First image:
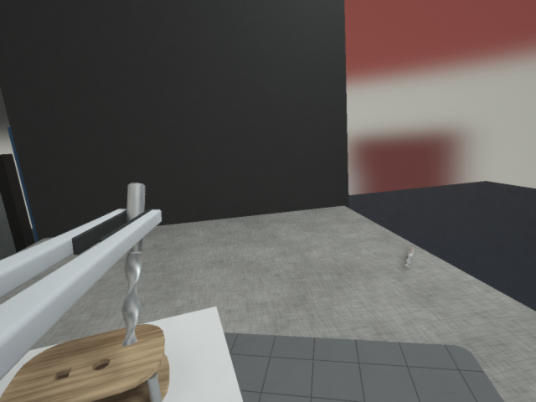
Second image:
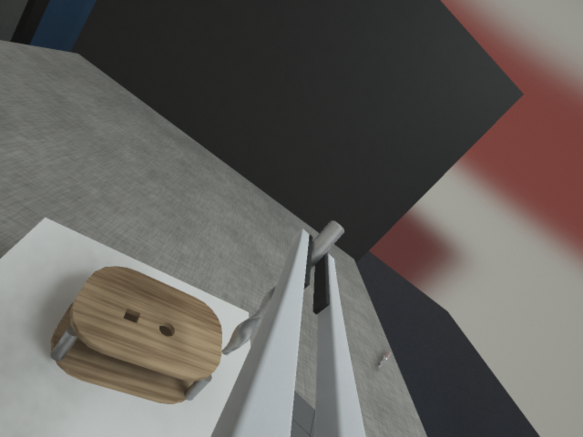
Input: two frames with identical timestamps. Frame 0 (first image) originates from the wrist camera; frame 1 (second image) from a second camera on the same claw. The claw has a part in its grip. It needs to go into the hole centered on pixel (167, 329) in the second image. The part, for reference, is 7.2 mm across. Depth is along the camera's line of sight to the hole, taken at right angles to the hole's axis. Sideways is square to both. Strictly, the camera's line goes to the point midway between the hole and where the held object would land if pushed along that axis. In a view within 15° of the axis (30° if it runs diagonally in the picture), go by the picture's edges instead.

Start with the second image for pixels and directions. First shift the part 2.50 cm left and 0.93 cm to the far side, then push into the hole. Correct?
Not yet. Tilt the part's top 19.3° to the near side, pivoting on its lower end. Then make that move, and guide it straight in.
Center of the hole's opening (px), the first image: [101, 364]
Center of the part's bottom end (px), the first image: [129, 343]
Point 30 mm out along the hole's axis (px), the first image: [88, 308]
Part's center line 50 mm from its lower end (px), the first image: [135, 224]
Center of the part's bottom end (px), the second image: [226, 351]
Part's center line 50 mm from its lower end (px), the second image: [309, 258]
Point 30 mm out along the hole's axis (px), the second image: [204, 284]
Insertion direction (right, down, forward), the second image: [-0.63, 0.73, 0.28]
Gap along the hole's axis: 1.97 cm
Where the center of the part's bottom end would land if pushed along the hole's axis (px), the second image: [199, 380]
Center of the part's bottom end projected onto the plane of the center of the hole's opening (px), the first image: [137, 382]

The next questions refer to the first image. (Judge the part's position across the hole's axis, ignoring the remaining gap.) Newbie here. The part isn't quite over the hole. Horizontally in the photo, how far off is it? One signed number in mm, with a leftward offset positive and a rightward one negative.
-12.4 mm

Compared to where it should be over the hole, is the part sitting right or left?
right
